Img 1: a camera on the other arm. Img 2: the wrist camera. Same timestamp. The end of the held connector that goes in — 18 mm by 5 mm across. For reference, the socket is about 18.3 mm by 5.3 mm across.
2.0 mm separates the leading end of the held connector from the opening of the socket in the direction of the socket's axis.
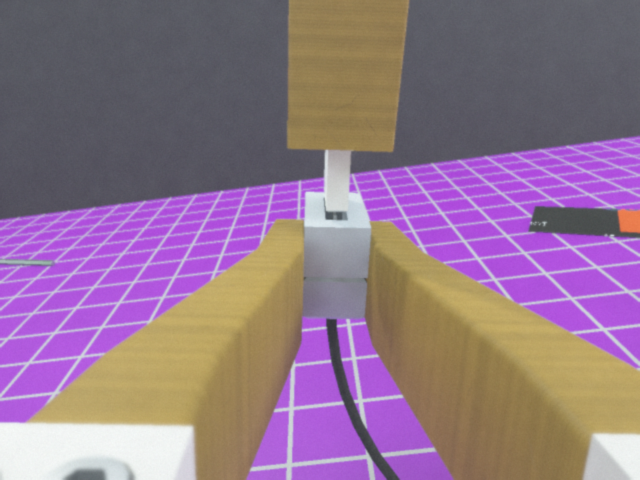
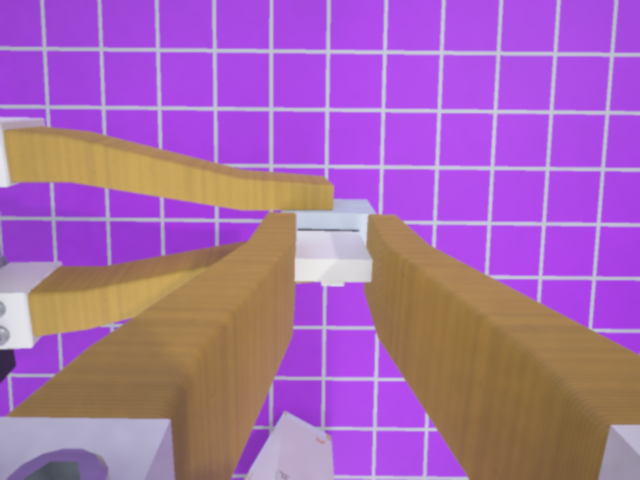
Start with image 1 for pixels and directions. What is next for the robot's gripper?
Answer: It's lined up and straight, so slide it straight in.
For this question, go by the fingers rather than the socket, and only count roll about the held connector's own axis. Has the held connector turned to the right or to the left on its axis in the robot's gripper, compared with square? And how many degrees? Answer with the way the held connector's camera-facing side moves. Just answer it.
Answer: 0 deg
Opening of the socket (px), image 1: (335, 208)
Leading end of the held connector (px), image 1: (335, 200)
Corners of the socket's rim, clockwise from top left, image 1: (323, 197), (343, 197), (348, 220), (325, 219)
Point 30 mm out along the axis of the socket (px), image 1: (340, 80)
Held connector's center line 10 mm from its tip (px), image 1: (336, 160)
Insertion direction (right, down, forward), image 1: [-0.03, 0.93, 0.37]
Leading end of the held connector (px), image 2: (328, 239)
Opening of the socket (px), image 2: (328, 237)
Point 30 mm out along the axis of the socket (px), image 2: (333, 270)
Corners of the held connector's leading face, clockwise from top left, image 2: (297, 230), (359, 231), (358, 248), (297, 247)
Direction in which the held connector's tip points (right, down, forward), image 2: [-0.01, -0.26, 0.97]
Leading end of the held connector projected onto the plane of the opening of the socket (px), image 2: (327, 237)
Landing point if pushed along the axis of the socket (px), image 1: (334, 208)
